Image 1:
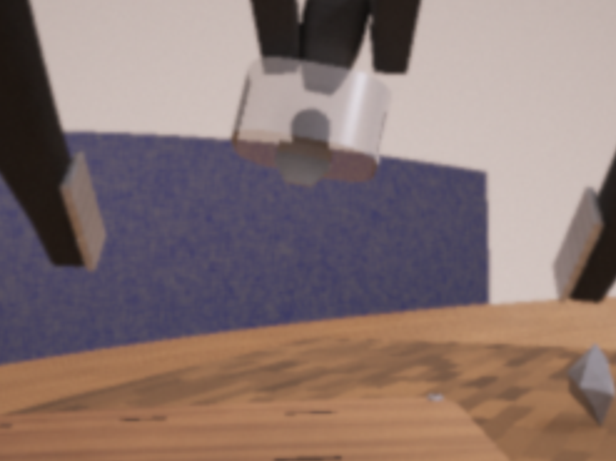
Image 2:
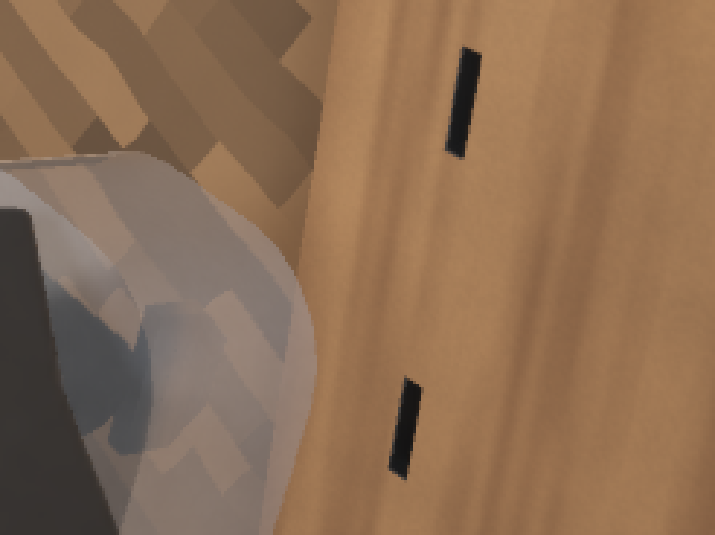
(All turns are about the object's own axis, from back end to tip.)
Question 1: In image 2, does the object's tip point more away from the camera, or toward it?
away
